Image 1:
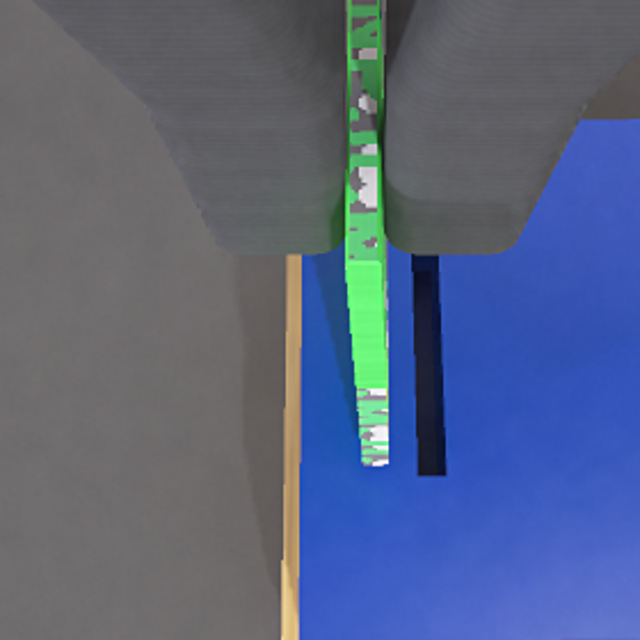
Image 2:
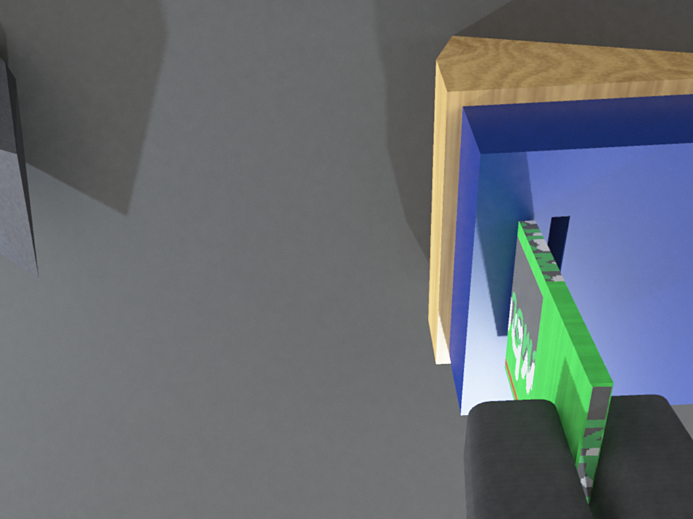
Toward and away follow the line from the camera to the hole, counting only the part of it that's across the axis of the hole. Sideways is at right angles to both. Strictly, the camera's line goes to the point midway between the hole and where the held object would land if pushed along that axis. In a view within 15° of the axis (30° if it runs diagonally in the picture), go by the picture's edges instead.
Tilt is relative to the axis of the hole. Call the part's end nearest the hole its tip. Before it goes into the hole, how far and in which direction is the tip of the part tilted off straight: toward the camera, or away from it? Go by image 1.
6° toward the camera
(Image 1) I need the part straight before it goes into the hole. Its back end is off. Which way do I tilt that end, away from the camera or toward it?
Toward the camera.
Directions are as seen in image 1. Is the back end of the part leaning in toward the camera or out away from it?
away
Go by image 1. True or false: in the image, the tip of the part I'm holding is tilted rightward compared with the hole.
True
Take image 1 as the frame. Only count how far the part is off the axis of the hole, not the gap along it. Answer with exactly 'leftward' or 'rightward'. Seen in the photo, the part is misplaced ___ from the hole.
leftward
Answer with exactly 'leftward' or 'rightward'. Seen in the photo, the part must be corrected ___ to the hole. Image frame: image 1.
rightward
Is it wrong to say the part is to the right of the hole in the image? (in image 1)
Yes
